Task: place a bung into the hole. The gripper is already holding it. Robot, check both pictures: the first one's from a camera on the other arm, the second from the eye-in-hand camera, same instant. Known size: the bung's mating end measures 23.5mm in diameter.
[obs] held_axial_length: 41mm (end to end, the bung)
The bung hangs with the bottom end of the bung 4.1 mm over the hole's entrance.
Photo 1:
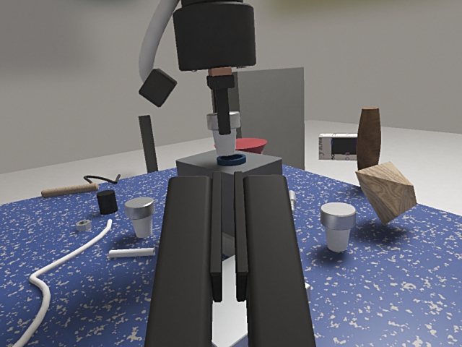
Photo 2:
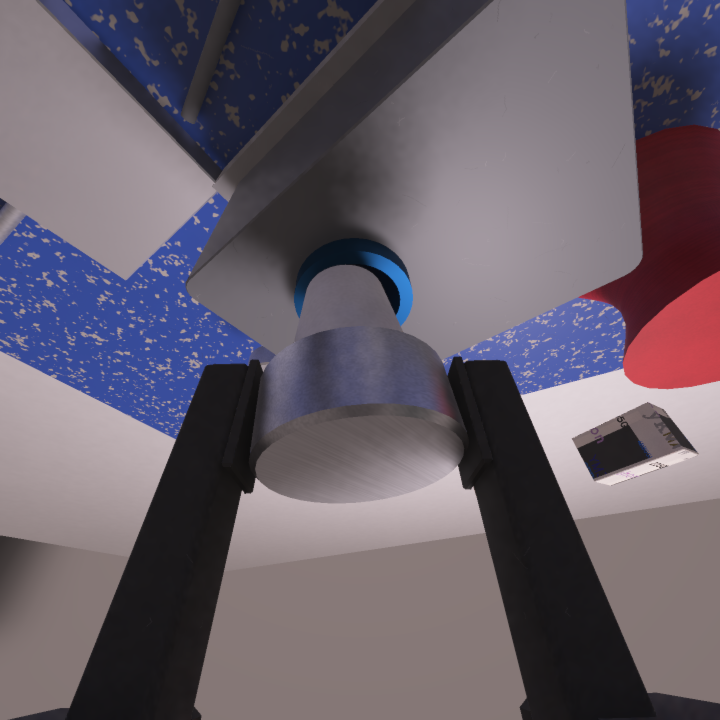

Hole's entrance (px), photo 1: (231, 157)
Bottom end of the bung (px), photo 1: (226, 154)
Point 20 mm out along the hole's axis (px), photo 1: (229, 137)
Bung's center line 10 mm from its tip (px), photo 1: (225, 144)
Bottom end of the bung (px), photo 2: (345, 299)
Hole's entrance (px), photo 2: (353, 304)
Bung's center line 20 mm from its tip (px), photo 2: (351, 363)
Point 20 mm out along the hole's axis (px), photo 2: (356, 364)
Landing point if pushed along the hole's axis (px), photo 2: (344, 288)
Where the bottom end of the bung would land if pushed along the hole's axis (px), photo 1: (226, 157)
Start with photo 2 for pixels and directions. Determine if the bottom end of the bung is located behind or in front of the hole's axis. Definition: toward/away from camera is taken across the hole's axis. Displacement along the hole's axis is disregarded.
In front
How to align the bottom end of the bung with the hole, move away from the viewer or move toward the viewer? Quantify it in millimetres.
5.1 mm away
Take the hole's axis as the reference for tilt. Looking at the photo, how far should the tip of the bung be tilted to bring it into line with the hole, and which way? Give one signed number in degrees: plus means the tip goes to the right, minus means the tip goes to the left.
3°
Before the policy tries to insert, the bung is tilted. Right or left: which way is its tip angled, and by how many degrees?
Left, 3 degrees
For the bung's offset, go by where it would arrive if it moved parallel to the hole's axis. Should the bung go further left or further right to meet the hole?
right
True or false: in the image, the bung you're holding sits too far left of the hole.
True
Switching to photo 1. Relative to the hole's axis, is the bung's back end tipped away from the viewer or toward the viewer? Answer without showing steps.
Away
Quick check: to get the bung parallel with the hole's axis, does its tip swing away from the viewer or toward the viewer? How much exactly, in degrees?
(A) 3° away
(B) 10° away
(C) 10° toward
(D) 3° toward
A
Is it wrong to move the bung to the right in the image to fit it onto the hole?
No
